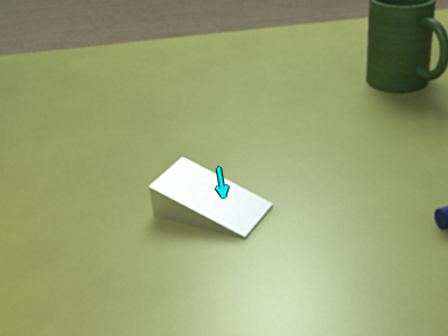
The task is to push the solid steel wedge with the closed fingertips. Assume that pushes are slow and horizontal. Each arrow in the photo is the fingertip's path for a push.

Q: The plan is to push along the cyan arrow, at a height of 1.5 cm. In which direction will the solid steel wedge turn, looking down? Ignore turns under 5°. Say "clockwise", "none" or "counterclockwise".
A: clockwise
